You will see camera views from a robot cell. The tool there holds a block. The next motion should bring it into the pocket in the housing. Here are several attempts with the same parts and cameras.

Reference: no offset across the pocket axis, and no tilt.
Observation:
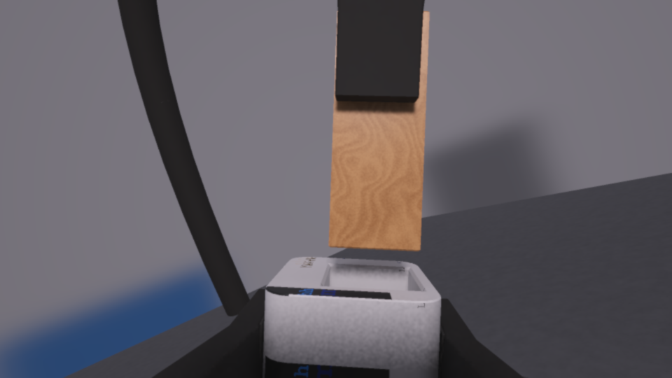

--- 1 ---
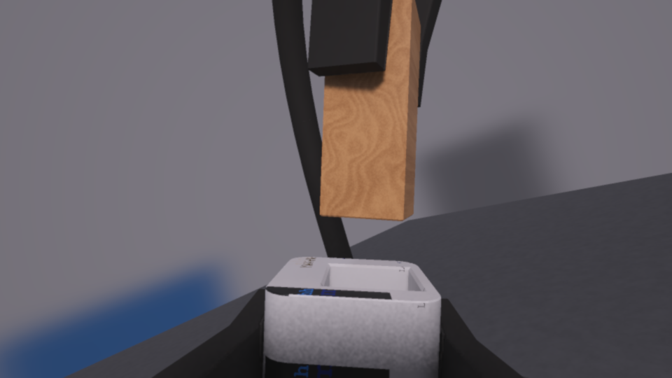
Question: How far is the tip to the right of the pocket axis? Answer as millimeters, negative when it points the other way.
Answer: -1.1
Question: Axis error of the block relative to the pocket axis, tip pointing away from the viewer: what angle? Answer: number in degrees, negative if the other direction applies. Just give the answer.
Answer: 0
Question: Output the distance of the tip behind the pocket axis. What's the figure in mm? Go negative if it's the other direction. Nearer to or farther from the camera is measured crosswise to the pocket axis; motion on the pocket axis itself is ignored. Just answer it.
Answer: +5.7
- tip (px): [369, 215]

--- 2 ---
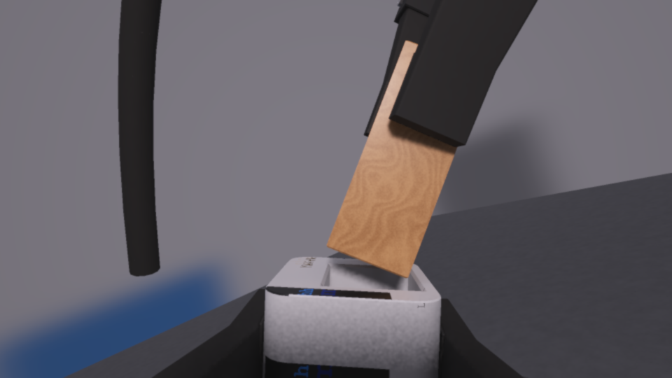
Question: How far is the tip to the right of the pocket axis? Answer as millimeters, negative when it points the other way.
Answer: -2.3
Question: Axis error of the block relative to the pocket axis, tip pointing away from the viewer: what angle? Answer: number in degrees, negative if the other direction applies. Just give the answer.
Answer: -4
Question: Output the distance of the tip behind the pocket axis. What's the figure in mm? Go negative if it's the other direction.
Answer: +5.0
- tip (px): [364, 256]

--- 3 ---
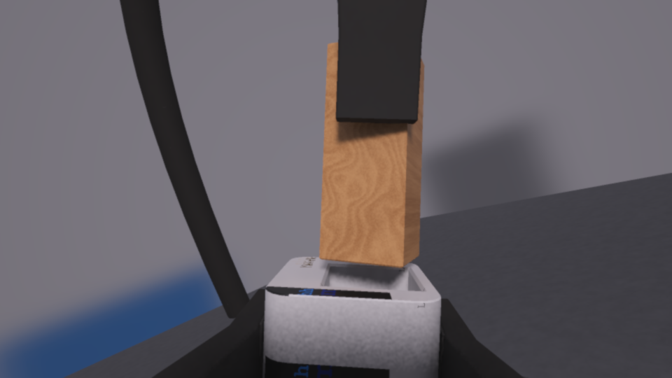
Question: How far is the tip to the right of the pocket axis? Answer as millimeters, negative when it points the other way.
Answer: +0.2
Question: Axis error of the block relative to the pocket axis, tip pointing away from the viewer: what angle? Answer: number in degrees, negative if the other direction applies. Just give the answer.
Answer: -3
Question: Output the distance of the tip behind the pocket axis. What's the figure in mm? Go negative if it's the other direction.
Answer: +2.5
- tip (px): [372, 258]

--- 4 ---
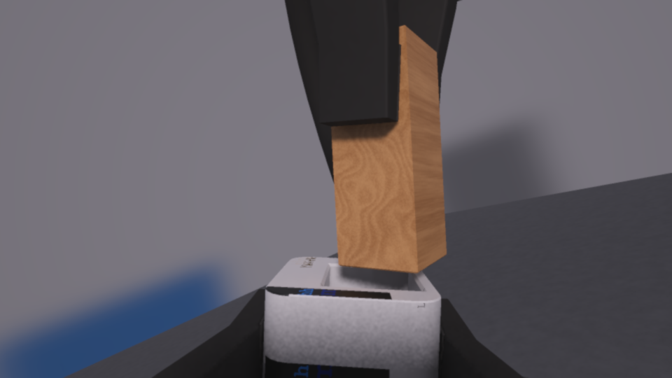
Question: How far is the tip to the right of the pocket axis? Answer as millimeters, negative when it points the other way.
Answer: +7.7
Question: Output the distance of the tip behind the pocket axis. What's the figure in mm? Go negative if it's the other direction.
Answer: +1.7
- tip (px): [394, 260]

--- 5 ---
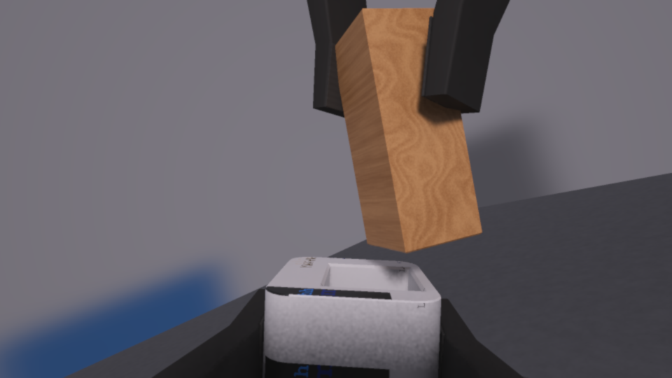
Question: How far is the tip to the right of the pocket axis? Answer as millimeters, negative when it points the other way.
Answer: +16.1
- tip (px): [420, 239]

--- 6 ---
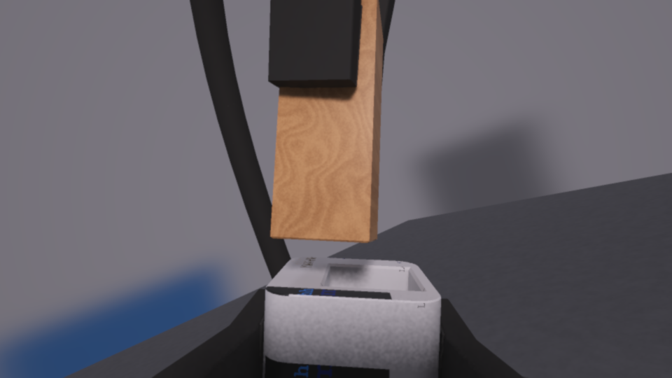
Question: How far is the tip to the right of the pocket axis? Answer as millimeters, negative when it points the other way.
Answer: -13.9
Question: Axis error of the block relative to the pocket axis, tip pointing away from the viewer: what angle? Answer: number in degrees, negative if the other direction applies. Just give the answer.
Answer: -7
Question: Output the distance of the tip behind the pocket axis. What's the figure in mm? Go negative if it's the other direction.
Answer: -12.1
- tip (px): [328, 239]

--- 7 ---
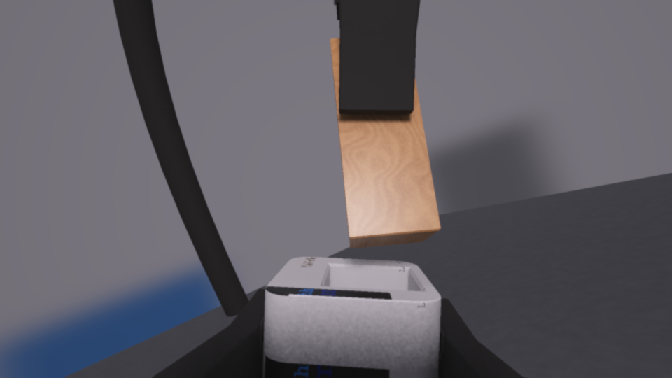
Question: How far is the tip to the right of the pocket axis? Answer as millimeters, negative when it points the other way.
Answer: +6.2
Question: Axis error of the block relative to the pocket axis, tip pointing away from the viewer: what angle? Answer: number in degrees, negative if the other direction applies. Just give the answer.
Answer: -16
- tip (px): [390, 240]
